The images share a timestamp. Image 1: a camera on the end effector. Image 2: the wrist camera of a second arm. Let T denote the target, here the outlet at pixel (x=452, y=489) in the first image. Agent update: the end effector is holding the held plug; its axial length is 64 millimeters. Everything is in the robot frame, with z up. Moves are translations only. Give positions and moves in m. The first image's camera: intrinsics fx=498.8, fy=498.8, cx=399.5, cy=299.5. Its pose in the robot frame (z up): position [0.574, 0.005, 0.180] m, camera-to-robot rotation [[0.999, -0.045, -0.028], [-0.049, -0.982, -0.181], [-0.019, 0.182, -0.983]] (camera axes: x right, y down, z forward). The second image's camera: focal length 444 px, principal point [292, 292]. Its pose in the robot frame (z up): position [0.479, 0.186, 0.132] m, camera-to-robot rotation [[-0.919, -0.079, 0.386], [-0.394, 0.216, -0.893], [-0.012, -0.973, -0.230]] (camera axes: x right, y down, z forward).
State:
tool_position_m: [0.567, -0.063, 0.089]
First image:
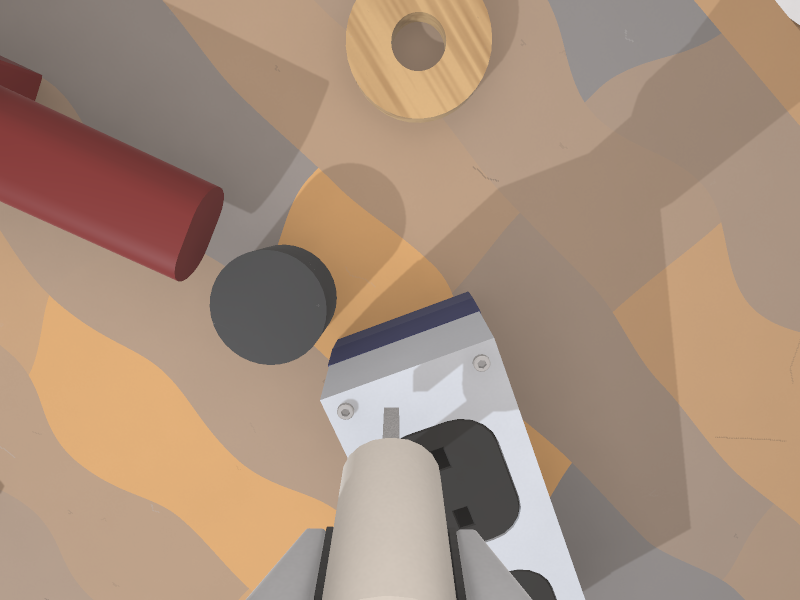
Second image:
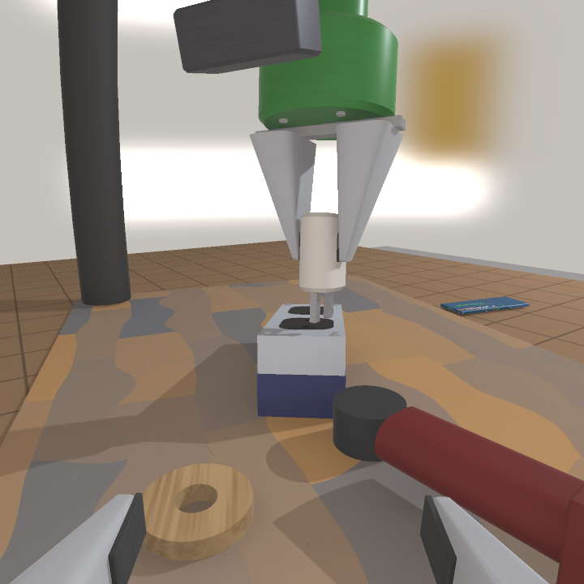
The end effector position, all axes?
[0.567, -0.063, 0.089]
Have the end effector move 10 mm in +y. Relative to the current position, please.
[0.000, 0.010, 0.000]
